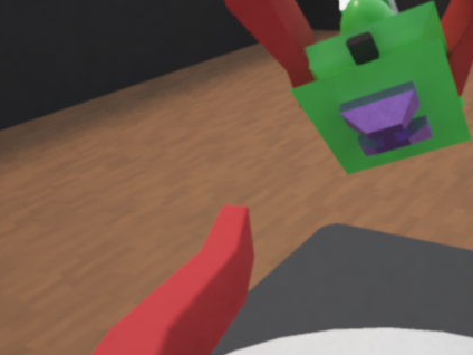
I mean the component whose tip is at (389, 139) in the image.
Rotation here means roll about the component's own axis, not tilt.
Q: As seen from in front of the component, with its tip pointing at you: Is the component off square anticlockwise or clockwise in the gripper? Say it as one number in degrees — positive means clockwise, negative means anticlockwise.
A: -18.8

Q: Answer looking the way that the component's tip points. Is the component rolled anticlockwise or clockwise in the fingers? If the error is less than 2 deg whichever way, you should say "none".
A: Clockwise

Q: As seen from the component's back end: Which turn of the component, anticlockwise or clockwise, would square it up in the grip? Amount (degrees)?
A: Anticlockwise, 18.8 deg

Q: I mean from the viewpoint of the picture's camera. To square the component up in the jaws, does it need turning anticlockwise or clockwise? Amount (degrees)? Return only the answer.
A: Clockwise, 18.8 deg
